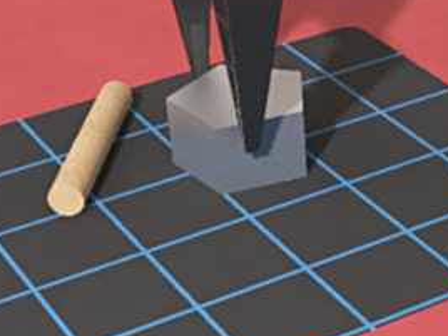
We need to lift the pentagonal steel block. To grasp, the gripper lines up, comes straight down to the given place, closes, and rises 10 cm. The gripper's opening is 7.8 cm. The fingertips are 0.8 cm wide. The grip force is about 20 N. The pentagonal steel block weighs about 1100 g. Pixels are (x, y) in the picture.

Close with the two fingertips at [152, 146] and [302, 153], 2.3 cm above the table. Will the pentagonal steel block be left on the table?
Yes
